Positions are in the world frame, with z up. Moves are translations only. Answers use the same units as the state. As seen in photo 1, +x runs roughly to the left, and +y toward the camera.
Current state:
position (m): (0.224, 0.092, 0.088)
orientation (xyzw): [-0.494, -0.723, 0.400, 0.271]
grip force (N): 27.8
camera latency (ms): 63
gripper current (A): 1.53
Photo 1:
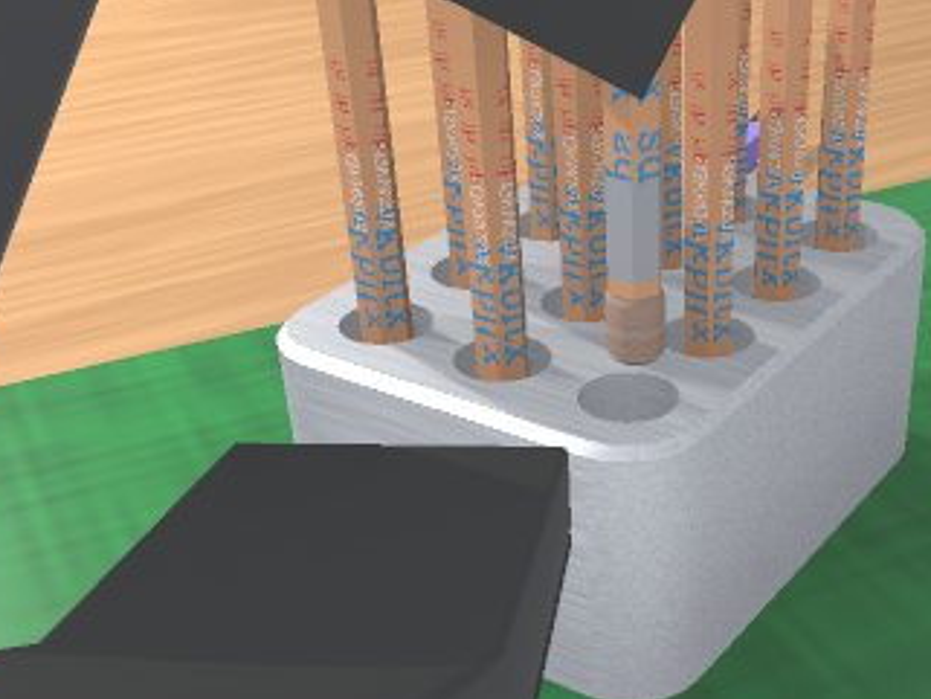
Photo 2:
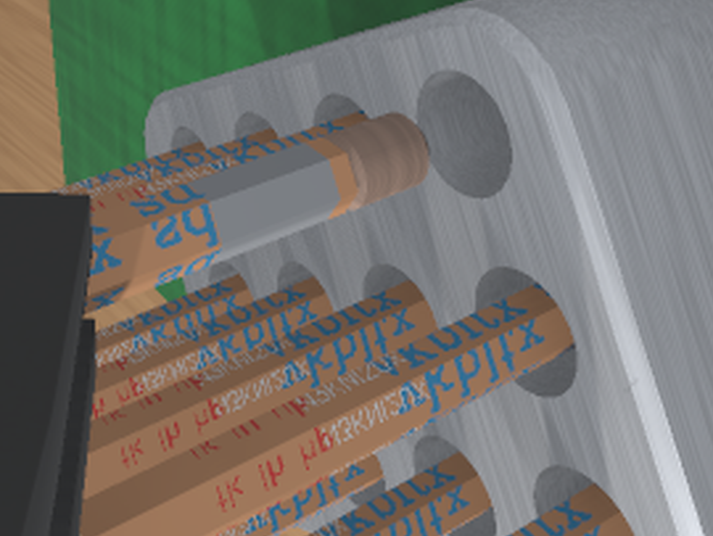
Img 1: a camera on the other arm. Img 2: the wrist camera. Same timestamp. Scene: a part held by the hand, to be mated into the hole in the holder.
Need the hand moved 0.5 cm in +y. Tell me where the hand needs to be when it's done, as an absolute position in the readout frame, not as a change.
(0.224, 0.097, 0.088)

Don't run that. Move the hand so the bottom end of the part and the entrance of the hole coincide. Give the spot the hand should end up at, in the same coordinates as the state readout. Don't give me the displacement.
(0.225, 0.093, 0.082)
